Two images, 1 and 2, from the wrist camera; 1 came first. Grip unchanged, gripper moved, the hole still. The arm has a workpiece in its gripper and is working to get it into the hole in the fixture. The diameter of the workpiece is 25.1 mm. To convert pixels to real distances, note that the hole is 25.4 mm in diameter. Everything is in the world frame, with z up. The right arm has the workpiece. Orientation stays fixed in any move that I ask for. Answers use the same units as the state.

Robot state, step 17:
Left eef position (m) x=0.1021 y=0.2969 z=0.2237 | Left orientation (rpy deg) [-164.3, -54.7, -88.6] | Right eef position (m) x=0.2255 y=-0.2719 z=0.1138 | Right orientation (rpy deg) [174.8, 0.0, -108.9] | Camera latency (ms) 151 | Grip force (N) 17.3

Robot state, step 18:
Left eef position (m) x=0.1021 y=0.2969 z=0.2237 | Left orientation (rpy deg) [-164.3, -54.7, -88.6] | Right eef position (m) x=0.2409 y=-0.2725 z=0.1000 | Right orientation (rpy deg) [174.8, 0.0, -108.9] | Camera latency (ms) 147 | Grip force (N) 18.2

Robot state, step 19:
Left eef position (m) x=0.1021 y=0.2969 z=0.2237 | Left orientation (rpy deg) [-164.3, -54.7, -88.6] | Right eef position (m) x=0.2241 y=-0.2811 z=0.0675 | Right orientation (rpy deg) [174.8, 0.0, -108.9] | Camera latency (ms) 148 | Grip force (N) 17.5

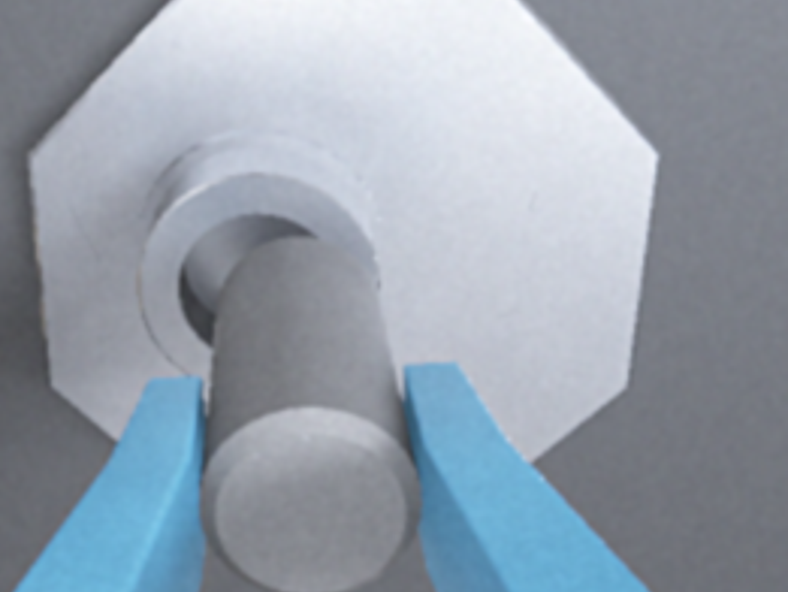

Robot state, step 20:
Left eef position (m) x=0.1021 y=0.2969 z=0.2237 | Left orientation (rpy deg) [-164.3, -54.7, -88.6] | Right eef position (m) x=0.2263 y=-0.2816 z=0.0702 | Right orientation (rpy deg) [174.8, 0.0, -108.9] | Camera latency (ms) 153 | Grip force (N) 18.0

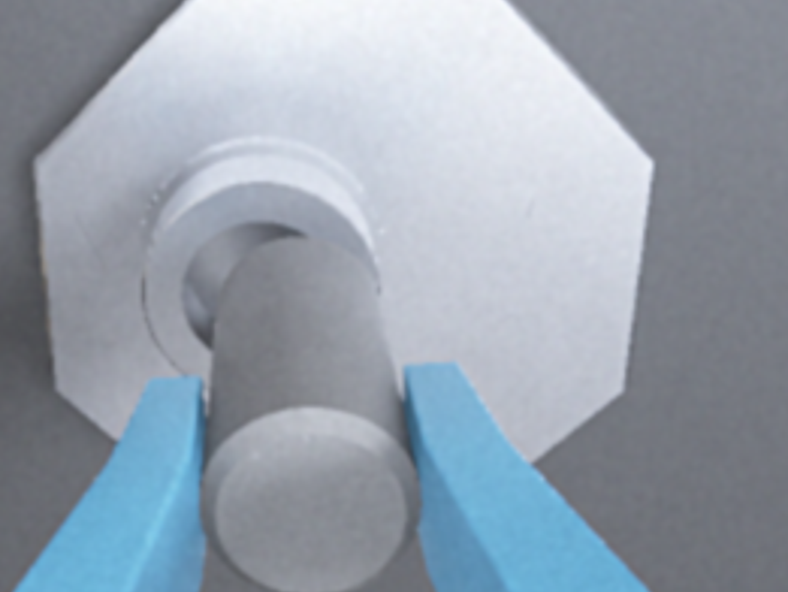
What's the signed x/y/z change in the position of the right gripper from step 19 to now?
x=0.0022 y=-0.0005 z=0.0027

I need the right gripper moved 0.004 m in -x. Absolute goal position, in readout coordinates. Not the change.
x=0.2223 y=-0.2816 z=0.0702
